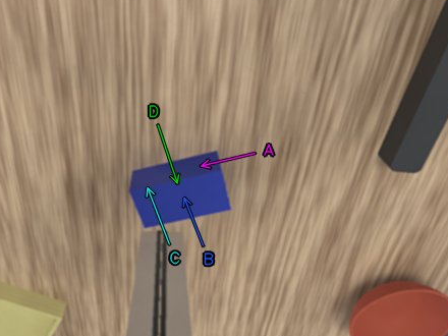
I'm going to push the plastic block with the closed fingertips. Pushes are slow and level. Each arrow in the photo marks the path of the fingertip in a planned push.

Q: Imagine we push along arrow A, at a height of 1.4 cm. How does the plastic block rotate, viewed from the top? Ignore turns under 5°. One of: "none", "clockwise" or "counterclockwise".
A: counterclockwise
